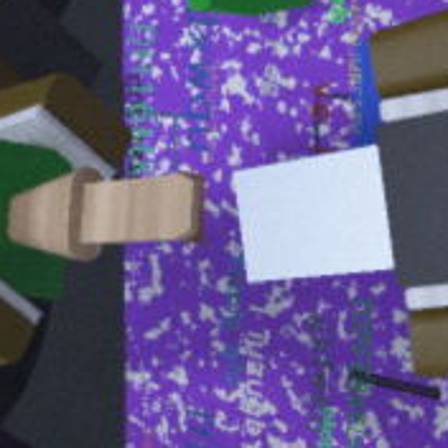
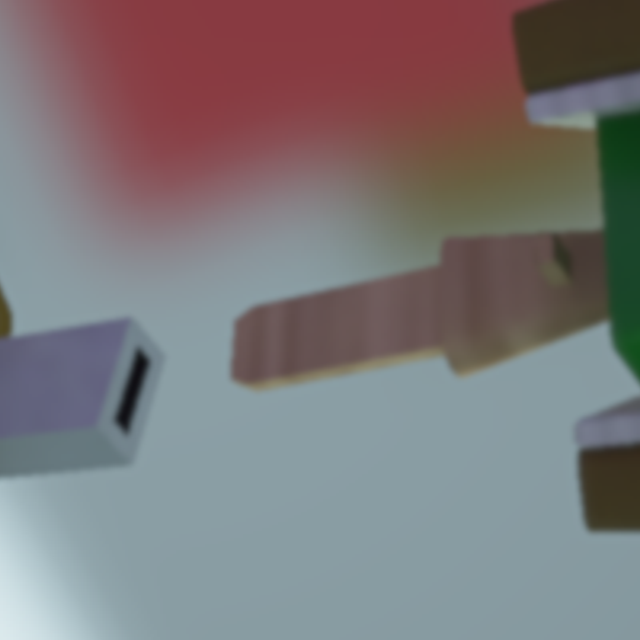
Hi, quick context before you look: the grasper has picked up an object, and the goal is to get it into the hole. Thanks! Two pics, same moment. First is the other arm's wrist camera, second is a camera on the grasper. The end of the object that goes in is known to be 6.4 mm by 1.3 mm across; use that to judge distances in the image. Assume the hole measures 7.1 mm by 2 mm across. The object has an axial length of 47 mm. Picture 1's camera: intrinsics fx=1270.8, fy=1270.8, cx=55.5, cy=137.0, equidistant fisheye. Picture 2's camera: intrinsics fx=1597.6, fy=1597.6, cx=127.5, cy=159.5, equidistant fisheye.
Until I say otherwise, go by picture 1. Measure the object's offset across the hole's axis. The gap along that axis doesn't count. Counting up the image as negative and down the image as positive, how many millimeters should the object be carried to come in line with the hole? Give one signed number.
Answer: +2.6 mm
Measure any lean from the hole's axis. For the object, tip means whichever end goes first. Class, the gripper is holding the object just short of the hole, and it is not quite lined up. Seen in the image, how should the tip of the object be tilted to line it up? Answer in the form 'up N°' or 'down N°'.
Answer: up 3.2°
